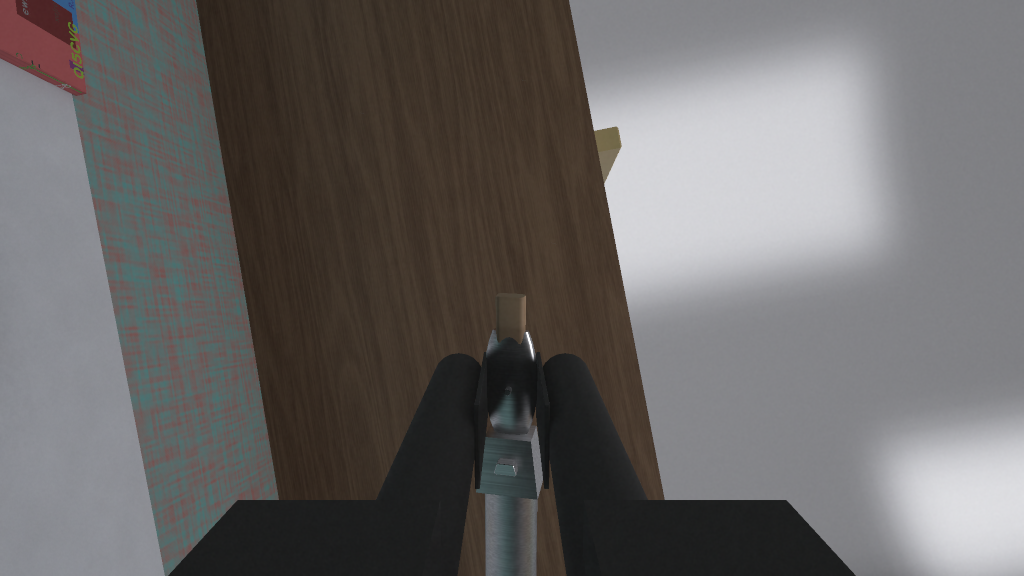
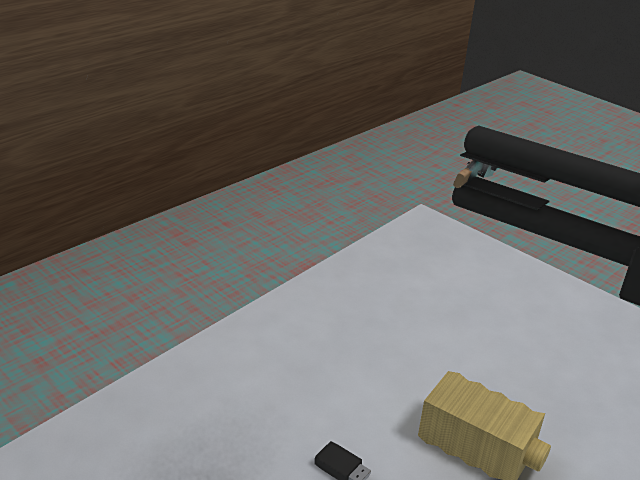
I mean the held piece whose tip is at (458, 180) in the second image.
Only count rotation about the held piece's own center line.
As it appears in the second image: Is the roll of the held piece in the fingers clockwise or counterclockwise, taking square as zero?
clockwise
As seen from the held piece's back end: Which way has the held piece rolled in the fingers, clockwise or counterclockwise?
counterclockwise
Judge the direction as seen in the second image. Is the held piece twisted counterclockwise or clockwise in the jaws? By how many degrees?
11° clockwise
